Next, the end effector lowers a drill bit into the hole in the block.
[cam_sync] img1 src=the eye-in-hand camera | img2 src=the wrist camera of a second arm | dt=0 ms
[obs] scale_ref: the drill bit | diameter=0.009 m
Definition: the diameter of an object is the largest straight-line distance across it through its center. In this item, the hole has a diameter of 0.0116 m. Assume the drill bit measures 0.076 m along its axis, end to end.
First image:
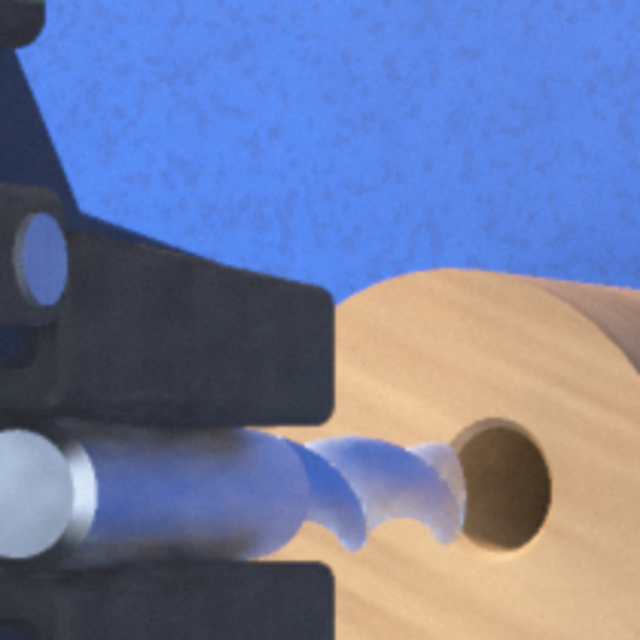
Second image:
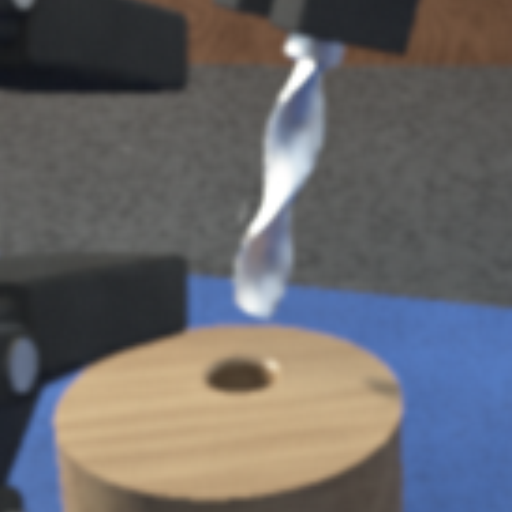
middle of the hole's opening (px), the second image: [241, 374]
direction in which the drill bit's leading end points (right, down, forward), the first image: [0.23, -0.01, 0.97]
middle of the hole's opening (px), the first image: [494, 490]

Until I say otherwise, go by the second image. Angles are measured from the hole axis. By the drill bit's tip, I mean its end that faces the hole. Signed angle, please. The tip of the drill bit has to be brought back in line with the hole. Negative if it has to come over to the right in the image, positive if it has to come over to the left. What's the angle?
-15°
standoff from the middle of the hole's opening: 11 mm
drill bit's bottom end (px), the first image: [443, 493]
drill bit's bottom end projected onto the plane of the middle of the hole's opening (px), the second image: [255, 370]
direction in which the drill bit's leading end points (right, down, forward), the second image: [-0.24, 0.96, 0.16]
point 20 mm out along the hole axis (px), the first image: [357, 491]
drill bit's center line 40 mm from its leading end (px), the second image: [309, 71]
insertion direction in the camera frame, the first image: [0.51, -0.01, 0.86]
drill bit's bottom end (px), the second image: [253, 308]

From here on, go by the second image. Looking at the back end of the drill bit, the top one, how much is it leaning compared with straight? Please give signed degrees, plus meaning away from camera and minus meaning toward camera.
+9°

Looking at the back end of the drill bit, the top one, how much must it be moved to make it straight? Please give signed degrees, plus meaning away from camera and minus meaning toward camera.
-9°
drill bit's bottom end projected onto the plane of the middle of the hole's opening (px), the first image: [518, 492]
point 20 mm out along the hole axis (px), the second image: [236, 263]

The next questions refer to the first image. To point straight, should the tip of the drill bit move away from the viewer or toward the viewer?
toward

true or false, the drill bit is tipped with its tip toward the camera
false
